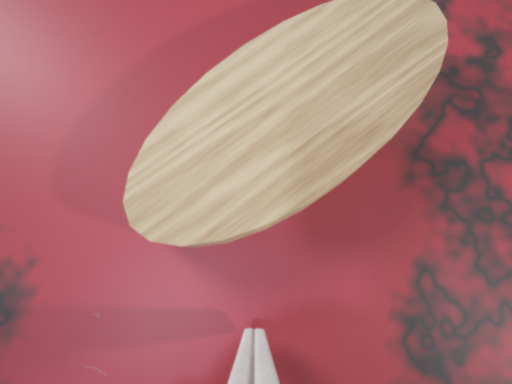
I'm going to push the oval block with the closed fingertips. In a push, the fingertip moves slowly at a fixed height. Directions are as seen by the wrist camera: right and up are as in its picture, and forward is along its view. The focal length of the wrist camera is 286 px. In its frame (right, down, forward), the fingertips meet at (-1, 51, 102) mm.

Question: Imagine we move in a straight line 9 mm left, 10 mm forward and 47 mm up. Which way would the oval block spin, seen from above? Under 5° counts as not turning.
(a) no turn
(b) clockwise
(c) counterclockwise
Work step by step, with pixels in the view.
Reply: The push goes from (254, 334) to (231, 200).
In the view, it goes mostly up.
The center of mass is at (293, 116). Projected to the push's height, it's at (292, 120).
The push's line passes left of the center of mass.
Pushing up, left of the center of mass, turns it clockwise.
Answer: b
